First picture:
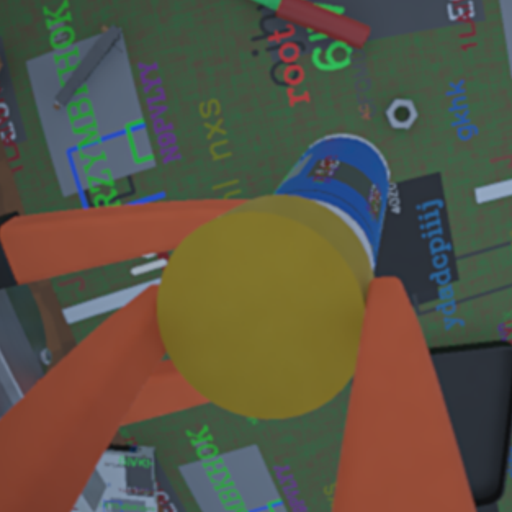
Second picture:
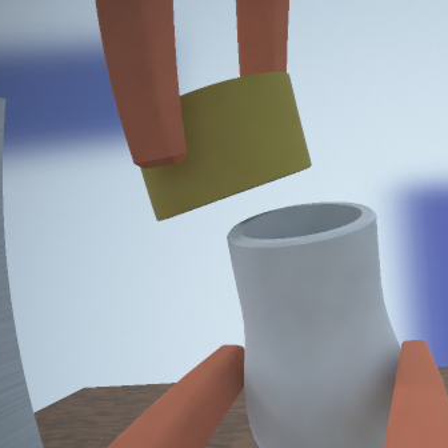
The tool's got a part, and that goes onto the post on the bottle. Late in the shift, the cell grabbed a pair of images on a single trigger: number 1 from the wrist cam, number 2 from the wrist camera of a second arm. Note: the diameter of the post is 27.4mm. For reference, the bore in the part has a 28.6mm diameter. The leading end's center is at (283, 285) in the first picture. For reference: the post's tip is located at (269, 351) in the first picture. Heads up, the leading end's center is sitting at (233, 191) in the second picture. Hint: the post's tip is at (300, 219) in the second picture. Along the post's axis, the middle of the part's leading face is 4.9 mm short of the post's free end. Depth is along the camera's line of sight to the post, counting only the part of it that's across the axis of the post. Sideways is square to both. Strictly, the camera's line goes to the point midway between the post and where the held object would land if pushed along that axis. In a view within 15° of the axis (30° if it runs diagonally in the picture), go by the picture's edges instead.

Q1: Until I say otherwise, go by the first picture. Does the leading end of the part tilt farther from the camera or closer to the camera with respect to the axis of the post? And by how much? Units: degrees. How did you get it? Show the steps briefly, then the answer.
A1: If it were straight, the part would be seen about 30° from end-on
It's seen about 20° from end-on
Its back end leans 30 - 20 = 10° closer to the camera, so its leading end points farther from the camera
Final answer: farther, 10°
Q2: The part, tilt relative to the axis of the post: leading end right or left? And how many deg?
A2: right, 4°
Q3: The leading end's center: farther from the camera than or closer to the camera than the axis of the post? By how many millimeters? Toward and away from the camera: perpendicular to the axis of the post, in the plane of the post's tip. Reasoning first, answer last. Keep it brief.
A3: The first picture: leading end at (283, 285), post at (269, 351)
The second picture: leading end at (233, 191), post at (300, 219)
Let g be the gap along the axis, d the offset away from the first picture's camera, and s the offset to the right in the first picture
s ≈ -2.5 mm
In the first picture it looks -12.0 mm out along the axis: 0.59 g + 0.81 d + 0.01 s = -12.0
In the second picture it looks 8.0 mm out along the axis: 0.97 g - 0.19 d + 0.14 s = 8.0
Solving: g = 5.0 mm, d = -18.4 mm
Final answer: closer, 18.4 mm
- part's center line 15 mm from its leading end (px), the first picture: (264, 312)
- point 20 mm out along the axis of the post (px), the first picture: (246, 412)
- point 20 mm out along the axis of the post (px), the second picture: (289, 109)
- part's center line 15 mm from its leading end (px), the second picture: (214, 121)
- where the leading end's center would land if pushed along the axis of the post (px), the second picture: (237, 214)
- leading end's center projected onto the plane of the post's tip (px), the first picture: (289, 274)
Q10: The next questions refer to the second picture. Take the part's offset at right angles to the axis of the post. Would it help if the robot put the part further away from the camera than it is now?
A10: No
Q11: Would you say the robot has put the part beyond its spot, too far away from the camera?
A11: Yes
